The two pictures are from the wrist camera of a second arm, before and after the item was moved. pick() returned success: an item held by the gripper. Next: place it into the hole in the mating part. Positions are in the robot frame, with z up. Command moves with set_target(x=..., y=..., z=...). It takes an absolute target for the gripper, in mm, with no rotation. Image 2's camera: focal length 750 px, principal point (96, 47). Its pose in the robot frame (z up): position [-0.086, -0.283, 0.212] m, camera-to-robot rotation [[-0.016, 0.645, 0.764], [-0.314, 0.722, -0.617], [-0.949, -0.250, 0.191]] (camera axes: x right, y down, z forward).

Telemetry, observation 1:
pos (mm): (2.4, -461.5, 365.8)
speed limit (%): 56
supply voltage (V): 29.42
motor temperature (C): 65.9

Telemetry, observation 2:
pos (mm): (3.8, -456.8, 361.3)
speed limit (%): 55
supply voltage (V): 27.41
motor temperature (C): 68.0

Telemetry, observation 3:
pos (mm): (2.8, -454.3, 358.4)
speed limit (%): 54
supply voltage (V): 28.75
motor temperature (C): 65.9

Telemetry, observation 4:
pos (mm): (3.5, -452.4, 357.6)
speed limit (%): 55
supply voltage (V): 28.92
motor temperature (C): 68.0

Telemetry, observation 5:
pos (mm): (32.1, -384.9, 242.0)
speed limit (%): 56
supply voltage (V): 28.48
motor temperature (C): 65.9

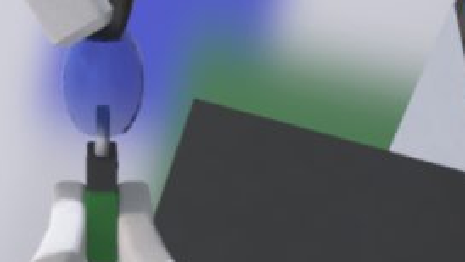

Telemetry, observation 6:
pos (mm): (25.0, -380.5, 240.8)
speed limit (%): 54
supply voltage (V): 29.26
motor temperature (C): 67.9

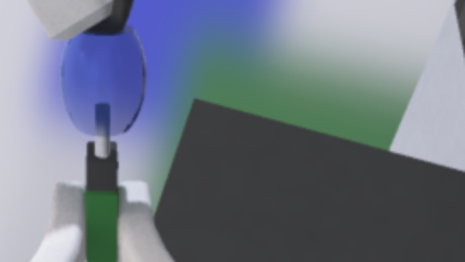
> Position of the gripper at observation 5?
(32.1, -384.9, 242.0)

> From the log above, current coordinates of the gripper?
(25.0, -380.5, 240.8)
